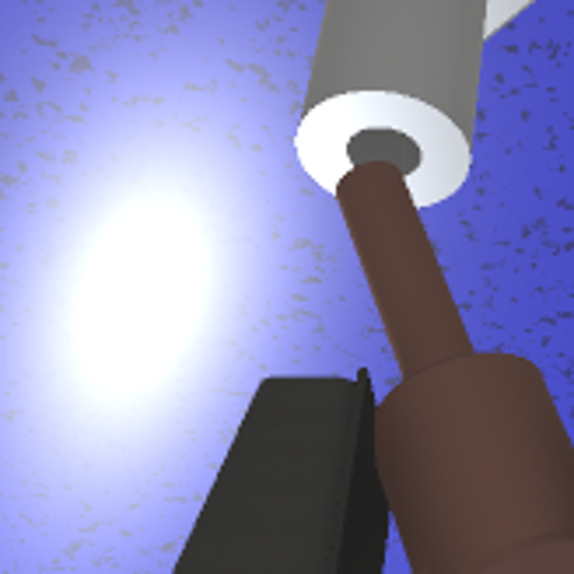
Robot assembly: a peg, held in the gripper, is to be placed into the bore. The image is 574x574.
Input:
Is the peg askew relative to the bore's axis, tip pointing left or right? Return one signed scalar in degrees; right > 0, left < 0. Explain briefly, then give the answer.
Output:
Tip at (368, 183)
30 mm back along its center line: (497, 516)
If it were straight, that would be at (308, 540)
The difference has a component of 183.5 px right
At about 16.0 px/mm, that's 183.5 / 16.0 = 11.5 mm
Its back end leans asin(11.5 / 30) = 23° that way, so its tip points left
Answer: -23
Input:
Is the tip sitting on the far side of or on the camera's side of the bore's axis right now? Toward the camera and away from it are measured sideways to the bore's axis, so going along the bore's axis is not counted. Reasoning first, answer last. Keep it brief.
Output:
Tip at (368, 183), bore at (384, 153)
Gap along the axis ≈ 5.6 mm
Pushed straight in, it lands at (377, 131)
Its miss has a component of 21.0 px towards the camera
Scale that way ≈ 8.61 px/mm
Offset = 21.0 / 8.61 = 2.4 mm
Answer: Camera's side
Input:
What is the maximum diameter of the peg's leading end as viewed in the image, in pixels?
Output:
70 px
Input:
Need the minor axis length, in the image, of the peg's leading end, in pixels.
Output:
45 px
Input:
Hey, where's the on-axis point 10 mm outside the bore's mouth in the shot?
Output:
(368, 249)
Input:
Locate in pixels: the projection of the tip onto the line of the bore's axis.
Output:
(375, 205)
